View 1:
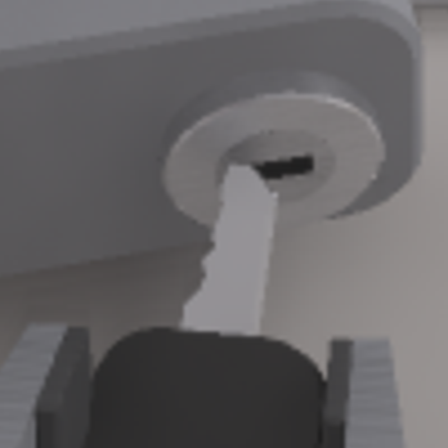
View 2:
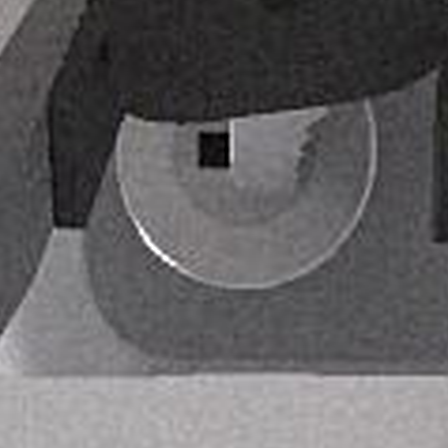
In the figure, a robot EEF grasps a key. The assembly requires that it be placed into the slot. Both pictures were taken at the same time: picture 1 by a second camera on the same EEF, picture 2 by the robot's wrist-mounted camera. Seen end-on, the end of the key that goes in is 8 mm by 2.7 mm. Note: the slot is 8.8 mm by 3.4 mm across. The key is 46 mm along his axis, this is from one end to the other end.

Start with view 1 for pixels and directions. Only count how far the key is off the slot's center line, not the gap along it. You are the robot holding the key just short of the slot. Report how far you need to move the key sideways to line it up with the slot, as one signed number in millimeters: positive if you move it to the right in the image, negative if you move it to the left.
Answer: +3.5 mm
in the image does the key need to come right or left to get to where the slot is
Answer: right
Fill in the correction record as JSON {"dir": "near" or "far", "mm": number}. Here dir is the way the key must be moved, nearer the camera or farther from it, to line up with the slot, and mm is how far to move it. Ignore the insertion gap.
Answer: {"dir": "far", "mm": 2.6}
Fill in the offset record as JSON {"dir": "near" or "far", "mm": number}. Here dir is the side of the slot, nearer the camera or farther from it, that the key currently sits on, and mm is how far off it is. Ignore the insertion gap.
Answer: {"dir": "near", "mm": 2.6}
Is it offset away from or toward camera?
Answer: Toward
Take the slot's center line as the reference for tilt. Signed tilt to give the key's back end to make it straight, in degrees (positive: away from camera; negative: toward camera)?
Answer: -23°
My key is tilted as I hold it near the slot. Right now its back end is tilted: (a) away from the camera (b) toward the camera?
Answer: a
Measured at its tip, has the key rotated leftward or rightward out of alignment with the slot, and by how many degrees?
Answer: Rightward, 19°
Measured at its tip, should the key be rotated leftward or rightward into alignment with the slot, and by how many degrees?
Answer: Leftward, 19°
